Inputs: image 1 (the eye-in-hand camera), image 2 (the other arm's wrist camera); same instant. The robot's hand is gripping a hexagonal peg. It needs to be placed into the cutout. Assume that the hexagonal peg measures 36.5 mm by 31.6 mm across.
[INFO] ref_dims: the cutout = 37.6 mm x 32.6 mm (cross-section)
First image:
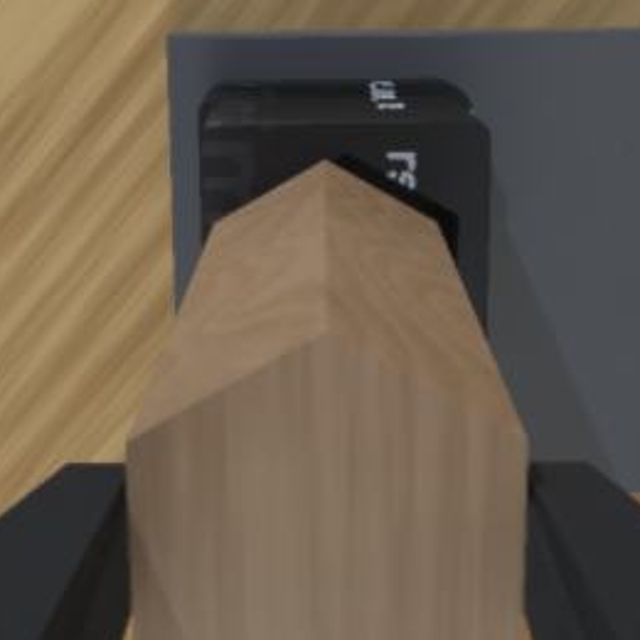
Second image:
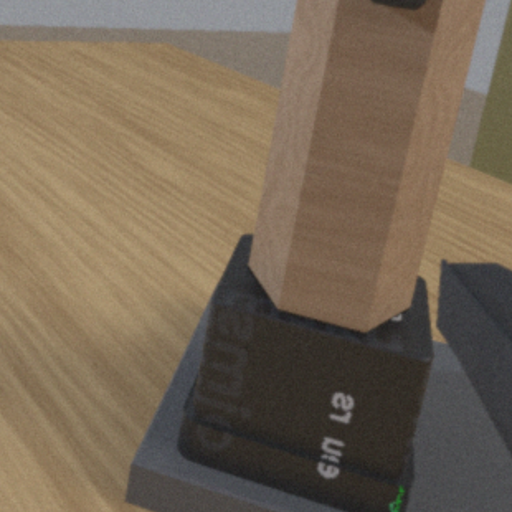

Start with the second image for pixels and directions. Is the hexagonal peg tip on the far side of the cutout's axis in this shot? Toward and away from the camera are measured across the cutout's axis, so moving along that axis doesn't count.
no

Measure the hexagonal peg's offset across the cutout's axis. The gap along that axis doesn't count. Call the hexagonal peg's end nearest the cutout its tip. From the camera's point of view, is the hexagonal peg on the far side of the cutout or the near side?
The near side

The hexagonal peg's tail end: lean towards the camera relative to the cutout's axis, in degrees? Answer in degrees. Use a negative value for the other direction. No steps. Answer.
2.4

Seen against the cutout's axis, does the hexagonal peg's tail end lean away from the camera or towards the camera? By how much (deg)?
towards, 2.4 degrees
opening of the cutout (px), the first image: (346, 279)
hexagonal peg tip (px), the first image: (325, 284)
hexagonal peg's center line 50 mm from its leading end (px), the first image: (326, 419)
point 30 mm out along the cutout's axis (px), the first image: (361, 346)
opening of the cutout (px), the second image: (326, 287)
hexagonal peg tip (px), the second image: (327, 285)
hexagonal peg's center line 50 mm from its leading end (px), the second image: (372, 74)
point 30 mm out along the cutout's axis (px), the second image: (351, 166)
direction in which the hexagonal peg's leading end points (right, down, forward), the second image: [-0.13, 0.95, 0.27]
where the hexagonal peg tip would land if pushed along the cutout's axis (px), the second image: (325, 293)
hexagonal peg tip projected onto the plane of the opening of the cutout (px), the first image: (325, 280)
